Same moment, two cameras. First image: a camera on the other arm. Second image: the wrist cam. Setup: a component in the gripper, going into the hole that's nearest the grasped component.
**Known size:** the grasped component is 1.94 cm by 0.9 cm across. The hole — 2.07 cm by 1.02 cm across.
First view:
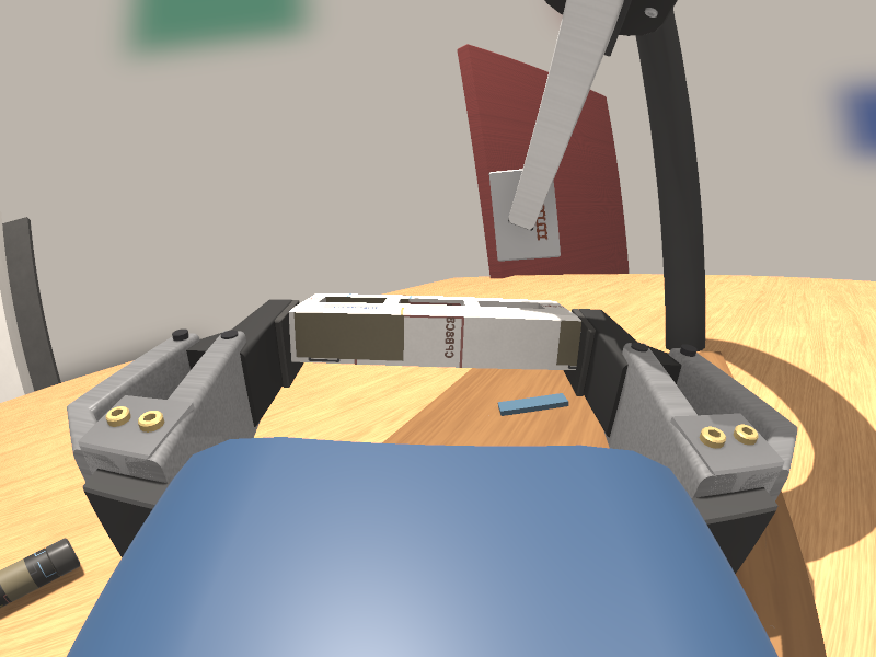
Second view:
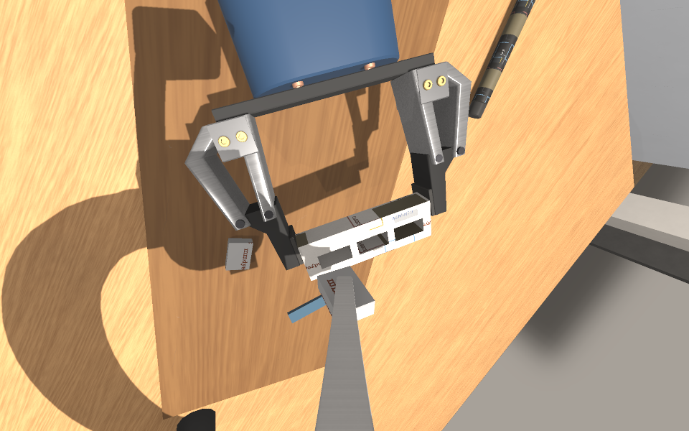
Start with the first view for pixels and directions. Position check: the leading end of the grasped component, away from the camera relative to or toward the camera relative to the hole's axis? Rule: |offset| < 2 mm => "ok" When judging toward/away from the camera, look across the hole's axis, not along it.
ok
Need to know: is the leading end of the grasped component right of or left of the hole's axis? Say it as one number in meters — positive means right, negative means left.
0.005
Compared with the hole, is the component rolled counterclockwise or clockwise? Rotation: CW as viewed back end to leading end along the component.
Clockwise
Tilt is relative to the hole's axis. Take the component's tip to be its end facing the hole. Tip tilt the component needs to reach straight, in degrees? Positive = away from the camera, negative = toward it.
+2°
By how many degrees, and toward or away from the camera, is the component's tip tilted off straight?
2 degrees, toward the camera.
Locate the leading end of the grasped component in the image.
(529, 258)
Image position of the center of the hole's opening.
(510, 304)
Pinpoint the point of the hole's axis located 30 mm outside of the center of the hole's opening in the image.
(516, 210)
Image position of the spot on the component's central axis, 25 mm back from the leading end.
(521, 180)
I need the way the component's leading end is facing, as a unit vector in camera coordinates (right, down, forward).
[0.10, 0.97, 0.20]
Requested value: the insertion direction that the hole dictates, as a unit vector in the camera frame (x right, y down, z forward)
[-0.04, 0.96, 0.26]
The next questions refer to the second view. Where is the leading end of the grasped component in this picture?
(333, 276)
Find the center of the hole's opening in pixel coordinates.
(335, 257)
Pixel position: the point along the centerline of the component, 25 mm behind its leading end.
(354, 310)
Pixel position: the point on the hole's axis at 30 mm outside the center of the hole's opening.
(350, 291)
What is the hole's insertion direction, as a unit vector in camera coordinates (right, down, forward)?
[-0.28, -0.43, 0.86]
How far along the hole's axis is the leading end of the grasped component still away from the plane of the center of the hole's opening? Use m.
0.015 m
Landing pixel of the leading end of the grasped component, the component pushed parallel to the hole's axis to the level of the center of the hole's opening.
(327, 260)
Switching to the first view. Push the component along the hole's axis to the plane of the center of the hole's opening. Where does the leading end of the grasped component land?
(526, 305)
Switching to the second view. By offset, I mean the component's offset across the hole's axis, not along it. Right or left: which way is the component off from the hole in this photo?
It's off to the left.
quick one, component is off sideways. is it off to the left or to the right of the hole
to the left
